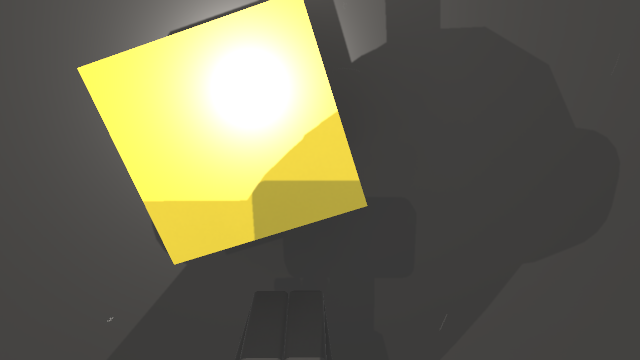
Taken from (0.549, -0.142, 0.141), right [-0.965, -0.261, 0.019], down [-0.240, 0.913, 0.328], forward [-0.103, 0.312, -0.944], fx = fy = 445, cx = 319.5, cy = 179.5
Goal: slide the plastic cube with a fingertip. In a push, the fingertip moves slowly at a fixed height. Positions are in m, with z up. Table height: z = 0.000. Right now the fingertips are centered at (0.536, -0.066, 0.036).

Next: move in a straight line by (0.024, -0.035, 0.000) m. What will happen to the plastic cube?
It slides, and turns clockwise by about 20° (seen from above).

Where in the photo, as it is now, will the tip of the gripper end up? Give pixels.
(229, 180)

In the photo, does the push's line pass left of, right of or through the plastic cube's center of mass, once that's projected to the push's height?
Left of it

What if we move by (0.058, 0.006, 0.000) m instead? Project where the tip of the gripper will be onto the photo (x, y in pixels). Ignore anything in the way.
(76, 288)

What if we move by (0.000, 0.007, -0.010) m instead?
(284, 315)
